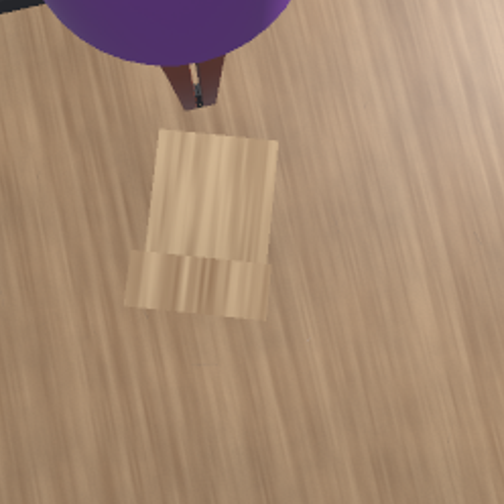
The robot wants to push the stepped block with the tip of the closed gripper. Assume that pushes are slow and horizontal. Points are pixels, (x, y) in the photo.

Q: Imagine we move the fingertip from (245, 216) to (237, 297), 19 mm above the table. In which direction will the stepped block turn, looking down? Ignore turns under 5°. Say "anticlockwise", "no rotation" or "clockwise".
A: clockwise
